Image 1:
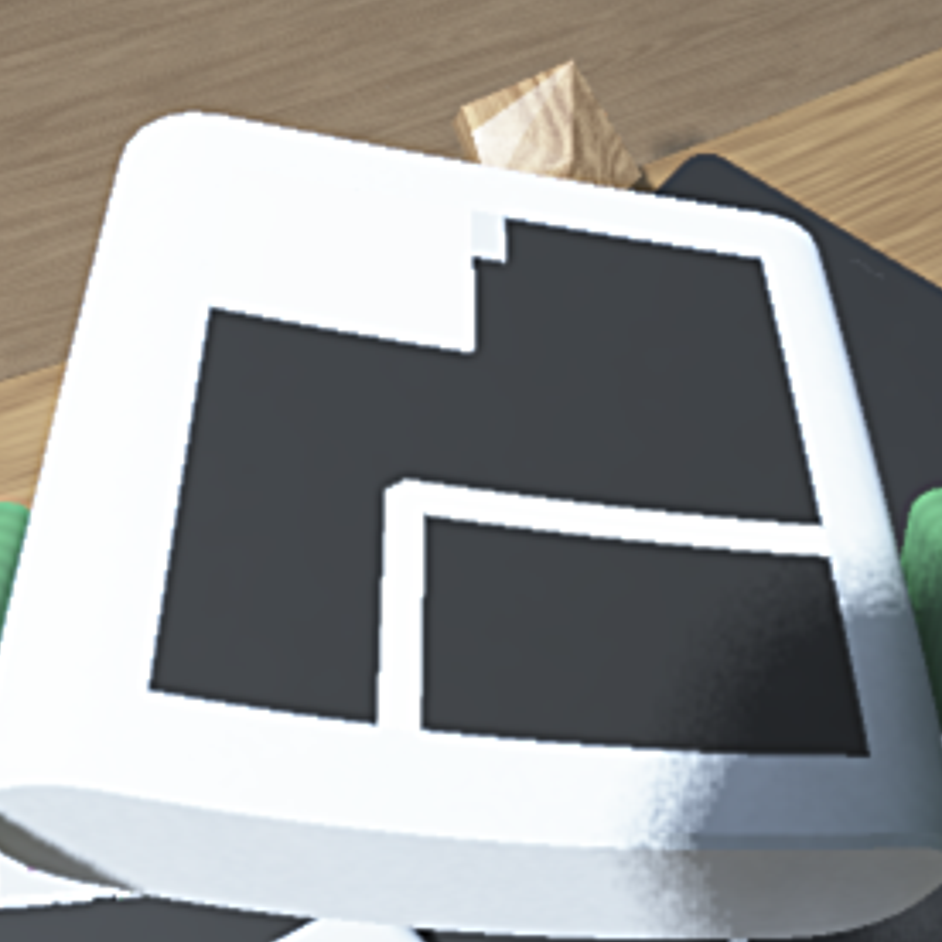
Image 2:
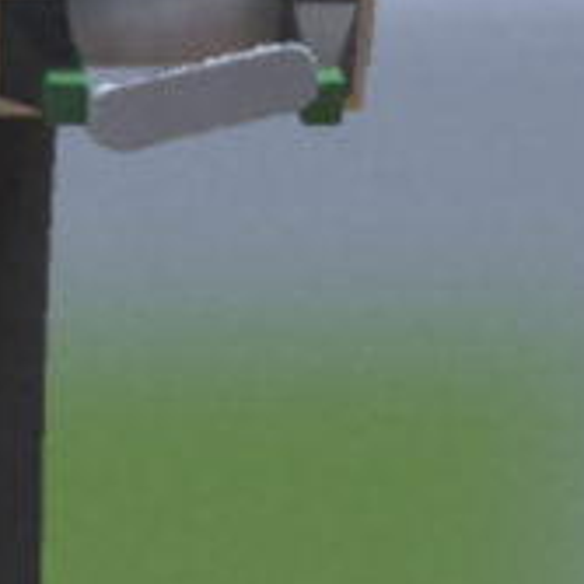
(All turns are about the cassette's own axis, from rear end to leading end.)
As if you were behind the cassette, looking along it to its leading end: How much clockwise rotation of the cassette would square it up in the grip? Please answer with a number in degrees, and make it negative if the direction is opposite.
-13
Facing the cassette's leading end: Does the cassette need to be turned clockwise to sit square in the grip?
Yes
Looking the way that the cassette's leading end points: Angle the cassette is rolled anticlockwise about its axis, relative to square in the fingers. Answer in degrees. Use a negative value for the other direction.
-13
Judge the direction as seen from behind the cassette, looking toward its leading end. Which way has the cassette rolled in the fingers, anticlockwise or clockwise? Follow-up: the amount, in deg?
13° clockwise
